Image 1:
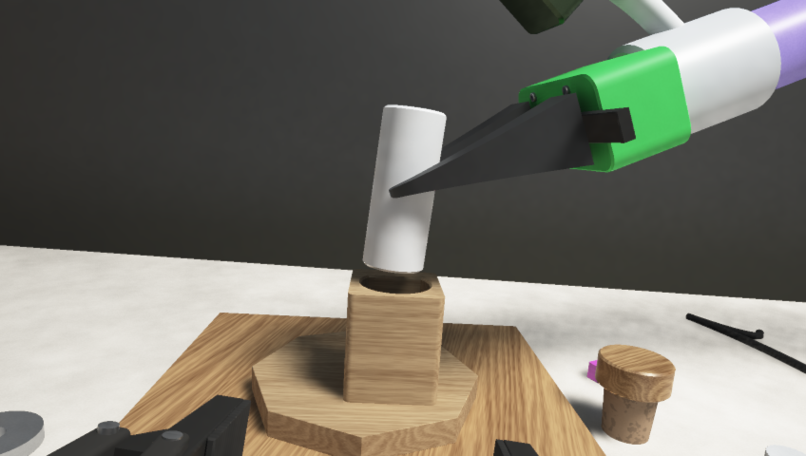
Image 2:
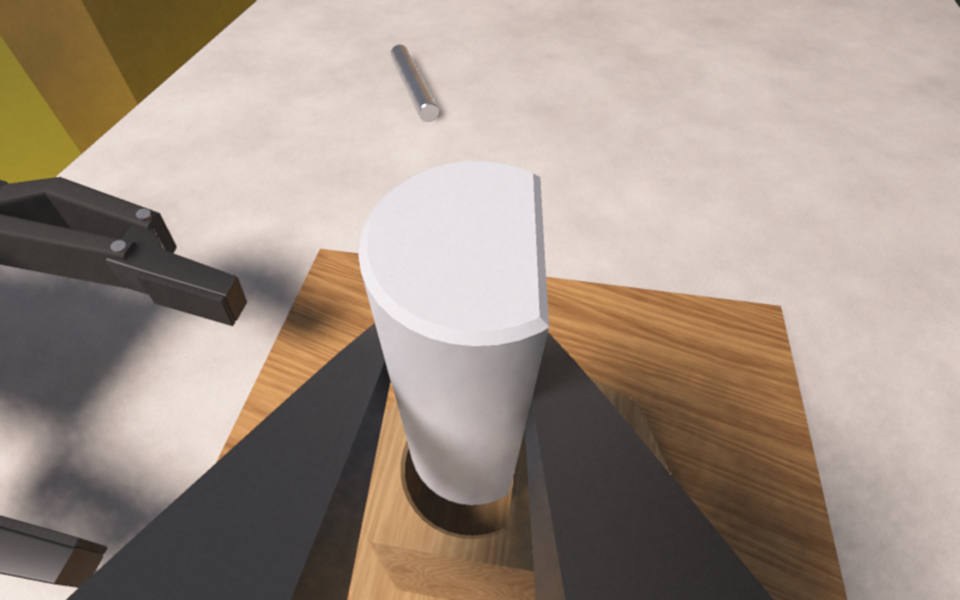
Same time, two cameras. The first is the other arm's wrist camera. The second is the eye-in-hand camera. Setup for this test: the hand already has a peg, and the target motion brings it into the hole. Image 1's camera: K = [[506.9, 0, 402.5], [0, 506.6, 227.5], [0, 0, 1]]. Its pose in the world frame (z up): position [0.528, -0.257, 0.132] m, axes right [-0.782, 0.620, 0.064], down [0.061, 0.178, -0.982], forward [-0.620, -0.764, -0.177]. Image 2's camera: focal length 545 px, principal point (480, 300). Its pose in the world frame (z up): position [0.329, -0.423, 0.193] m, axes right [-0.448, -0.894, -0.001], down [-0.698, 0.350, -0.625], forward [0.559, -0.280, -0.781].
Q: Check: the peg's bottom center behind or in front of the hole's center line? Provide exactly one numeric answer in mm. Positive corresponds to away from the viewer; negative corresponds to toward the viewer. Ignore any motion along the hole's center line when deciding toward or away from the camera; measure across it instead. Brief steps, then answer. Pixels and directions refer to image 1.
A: Image 1: bottom at (392, 266), hole at (395, 282)
Image 2: bottom at (473, 441), hole at (472, 463)
Let g be the gap along the axis, d the offset away from image 1's camera, and s the offset to the right in image 1
s ≈ -2.0 mm
In image 1 it looks 7.9 mm out along the axis: 0.96 g + 0.28 d = 7.9
In image 2 it looks 0.3 mm across the axis (right is positive): 0.97 d - 0.24 s = 0.3
Solving: g = 8.3 mm, d = -0.2 mm
Answer: -0.2
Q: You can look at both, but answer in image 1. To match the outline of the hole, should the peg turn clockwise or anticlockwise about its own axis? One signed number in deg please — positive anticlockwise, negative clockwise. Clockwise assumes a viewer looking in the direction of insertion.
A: -8
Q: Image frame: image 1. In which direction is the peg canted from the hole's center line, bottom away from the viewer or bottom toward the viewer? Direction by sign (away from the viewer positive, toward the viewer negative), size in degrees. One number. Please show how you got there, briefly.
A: If it were straight, the peg would be seen about 75° from end-on
It's seen about 78° from end-on
Its rear end leans 78 - 75 = 3° away from the viewer, so its bottom points toward the viewer
Answer: -3
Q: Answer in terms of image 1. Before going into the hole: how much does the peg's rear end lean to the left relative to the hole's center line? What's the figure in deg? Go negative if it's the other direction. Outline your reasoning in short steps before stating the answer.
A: Bottom at (392, 266)
50 mm back along its center line: (407, 164)
If it were straight, that would be at (399, 163)
The difference has a component of 8.5 px to the right
At about 2.11 px/mm, that's 8.5 / 2.11 = 4.0 mm
Its rear end leans asin(4.0 / 50) = 5° that way, so its bottom points to the left
Answer: -5
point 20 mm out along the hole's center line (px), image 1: (398, 243)
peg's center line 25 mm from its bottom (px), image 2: (473, 399)
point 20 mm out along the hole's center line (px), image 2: (471, 427)
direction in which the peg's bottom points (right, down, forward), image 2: [-0.02, 0.56, 0.83]
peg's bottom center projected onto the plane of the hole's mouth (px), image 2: (473, 455)
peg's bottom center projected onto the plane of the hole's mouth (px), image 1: (391, 282)
